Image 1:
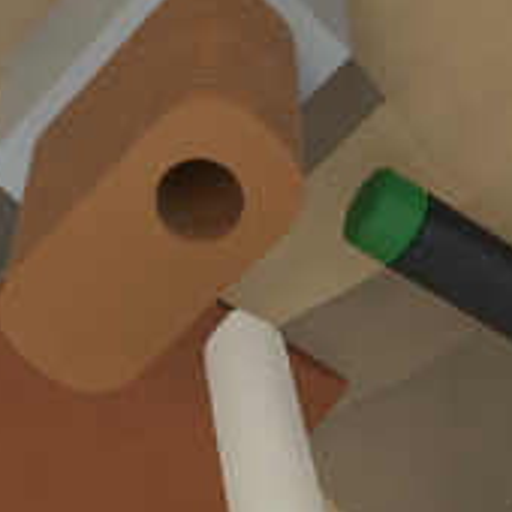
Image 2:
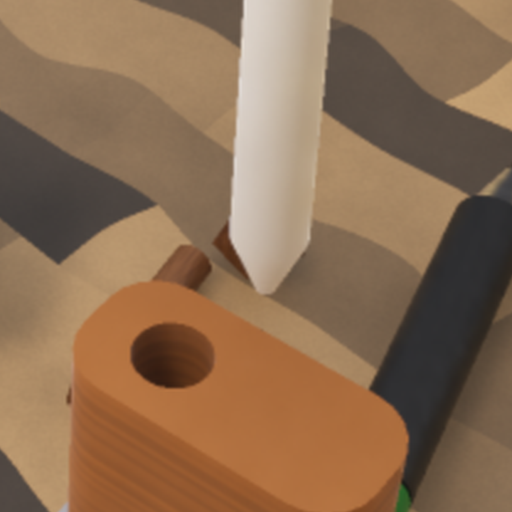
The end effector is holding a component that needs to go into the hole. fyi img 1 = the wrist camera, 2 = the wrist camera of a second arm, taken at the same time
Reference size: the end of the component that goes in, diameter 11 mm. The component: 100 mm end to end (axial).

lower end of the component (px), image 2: [265, 287]
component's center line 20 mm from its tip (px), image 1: [252, 394]
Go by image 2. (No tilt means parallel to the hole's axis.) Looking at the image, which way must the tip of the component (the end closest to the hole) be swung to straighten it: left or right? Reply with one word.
left
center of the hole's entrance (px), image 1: [199, 201]
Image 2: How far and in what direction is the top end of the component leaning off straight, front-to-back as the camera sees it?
5.5° away from the camera
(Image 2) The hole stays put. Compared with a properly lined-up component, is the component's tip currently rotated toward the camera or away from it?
The tip is rotated 5.5° toward the camera.
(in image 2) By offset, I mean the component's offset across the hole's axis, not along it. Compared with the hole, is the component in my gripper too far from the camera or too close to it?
It's too far from the camera.
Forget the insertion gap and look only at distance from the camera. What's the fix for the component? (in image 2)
Move it toward the camera.
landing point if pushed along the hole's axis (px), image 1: [238, 293]
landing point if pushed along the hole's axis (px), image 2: [261, 320]
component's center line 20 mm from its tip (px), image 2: [274, 178]
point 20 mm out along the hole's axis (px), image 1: [196, 272]
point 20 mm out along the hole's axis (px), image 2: [180, 259]
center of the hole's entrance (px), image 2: [172, 355]
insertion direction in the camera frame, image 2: [0.02, 0.71, 0.70]
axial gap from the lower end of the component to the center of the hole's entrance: 7 mm
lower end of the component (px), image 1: [238, 318]
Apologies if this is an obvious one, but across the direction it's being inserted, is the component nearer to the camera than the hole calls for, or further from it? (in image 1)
further
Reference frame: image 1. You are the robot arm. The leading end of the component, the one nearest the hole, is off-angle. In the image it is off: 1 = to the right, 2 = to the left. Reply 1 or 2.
2
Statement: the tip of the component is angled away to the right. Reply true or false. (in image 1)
false
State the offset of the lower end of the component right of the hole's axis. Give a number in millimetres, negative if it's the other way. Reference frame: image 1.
+6
